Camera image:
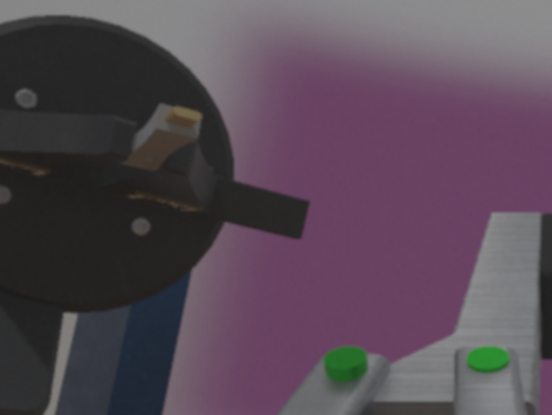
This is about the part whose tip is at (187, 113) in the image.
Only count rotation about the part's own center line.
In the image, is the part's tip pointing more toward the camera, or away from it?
Toward
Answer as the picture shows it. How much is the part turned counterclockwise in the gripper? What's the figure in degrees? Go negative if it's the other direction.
+2
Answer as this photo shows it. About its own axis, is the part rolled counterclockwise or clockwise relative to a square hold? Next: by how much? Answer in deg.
Counterclockwise, 2 degrees
